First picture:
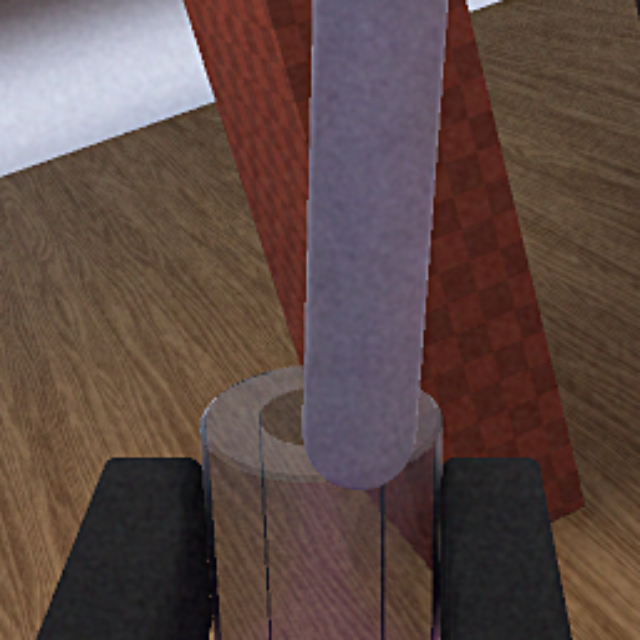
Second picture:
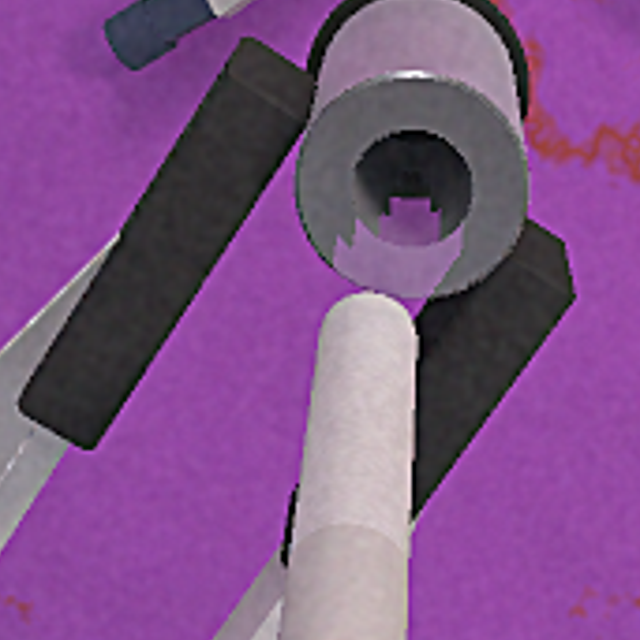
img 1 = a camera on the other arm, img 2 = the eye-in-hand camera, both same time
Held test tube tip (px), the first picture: (357, 478)
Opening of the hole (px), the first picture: (321, 415)
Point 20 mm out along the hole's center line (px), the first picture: (315, 175)
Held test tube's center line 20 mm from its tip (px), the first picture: (369, 226)
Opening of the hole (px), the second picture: (411, 189)
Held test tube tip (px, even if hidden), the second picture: (369, 320)
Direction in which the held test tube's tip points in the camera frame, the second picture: [0.00, -0.50, 0.87]
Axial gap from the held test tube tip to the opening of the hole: 0.0009 m
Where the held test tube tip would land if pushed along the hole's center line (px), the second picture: (370, 317)
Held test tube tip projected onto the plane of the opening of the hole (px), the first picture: (357, 489)

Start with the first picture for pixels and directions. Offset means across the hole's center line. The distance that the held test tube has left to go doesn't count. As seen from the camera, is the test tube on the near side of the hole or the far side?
near

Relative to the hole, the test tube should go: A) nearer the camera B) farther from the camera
B

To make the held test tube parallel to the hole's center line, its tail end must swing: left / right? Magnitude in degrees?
3° left

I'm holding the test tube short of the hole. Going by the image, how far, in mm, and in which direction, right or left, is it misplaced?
2.6 mm, right

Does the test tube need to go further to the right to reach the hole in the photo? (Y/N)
N

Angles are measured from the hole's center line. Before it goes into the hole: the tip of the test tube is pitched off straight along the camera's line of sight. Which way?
Away from the lens
